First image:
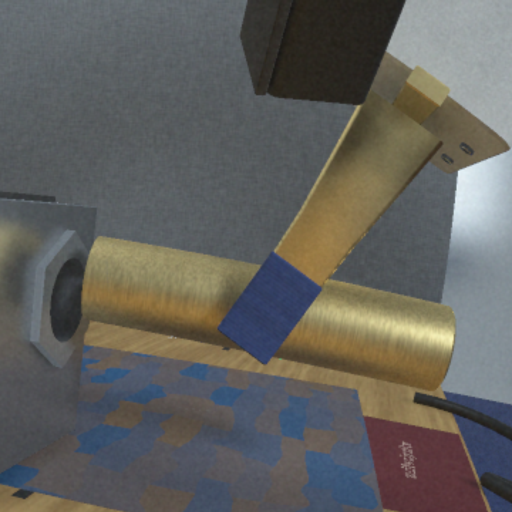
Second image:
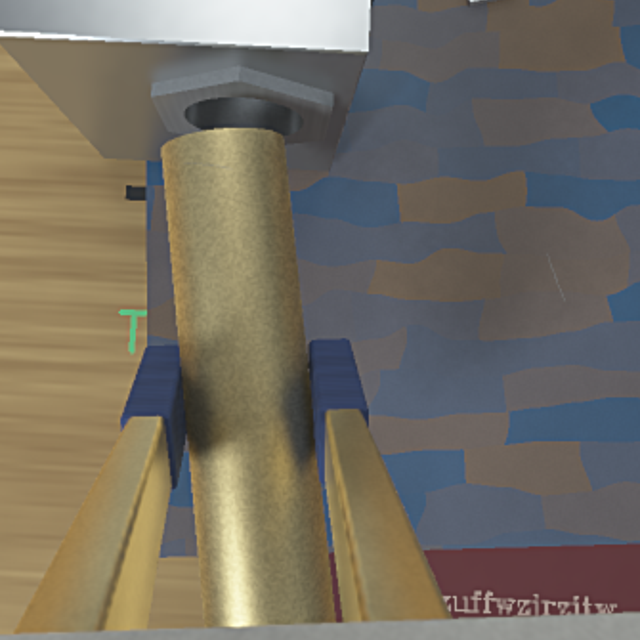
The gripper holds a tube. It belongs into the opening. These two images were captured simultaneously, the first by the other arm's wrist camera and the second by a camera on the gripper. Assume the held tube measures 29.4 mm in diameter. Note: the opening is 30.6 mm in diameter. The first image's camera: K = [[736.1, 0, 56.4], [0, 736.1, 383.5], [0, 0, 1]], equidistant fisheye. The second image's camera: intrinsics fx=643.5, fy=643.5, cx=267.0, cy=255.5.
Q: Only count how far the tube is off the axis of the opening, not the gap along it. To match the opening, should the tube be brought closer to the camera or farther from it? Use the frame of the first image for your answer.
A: Farther
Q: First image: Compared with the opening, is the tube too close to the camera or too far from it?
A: Too close
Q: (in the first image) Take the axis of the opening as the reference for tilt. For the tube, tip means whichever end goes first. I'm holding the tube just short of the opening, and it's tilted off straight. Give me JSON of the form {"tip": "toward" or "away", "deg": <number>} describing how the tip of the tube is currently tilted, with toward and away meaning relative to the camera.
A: {"tip": "toward", "deg": 10}
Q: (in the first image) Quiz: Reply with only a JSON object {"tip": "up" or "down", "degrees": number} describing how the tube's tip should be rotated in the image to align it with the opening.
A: {"tip": "down", "degrees": 2}
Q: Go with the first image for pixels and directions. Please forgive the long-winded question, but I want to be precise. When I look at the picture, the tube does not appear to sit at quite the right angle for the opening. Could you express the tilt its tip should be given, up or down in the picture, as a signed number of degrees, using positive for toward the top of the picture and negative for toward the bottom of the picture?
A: -2°
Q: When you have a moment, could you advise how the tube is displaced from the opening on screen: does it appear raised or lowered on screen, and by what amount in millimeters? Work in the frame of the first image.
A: Raised, 9 mm
